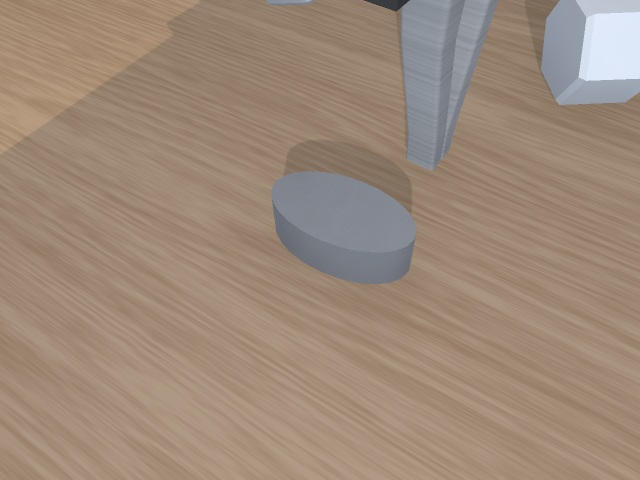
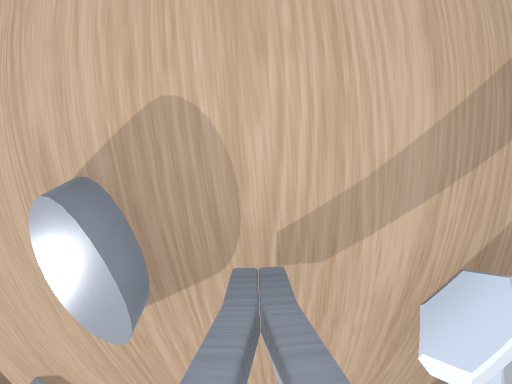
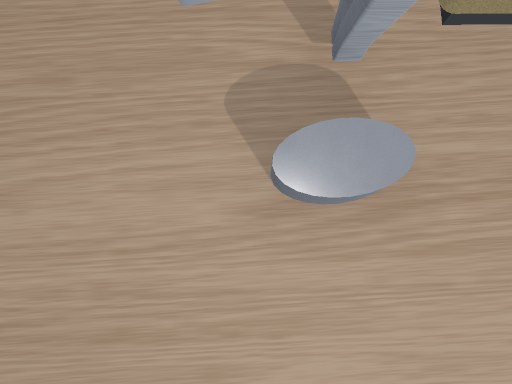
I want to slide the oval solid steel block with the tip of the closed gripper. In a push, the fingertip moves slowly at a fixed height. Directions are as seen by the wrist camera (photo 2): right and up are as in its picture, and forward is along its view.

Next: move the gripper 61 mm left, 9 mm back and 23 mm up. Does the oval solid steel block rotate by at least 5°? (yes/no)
yes

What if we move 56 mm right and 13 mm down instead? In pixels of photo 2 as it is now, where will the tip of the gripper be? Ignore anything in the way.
(386, 303)

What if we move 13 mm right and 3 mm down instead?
(291, 290)

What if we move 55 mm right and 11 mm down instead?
(384, 299)

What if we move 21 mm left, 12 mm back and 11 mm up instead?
(197, 266)
